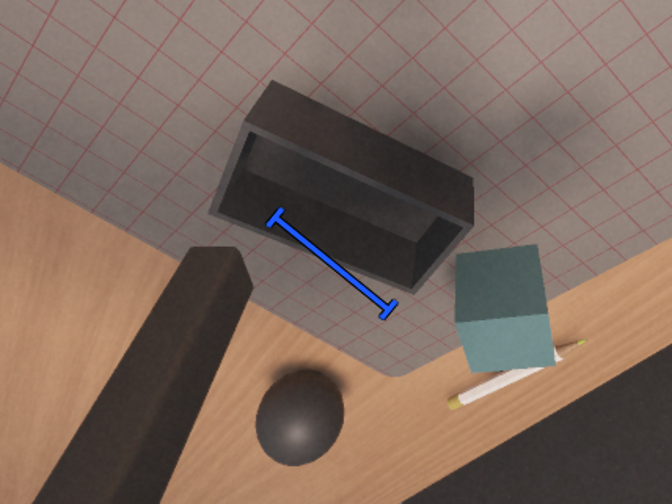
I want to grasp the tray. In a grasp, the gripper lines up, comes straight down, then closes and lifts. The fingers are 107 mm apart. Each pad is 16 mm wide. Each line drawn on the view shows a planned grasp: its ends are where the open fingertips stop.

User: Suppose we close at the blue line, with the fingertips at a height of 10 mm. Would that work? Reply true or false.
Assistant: false
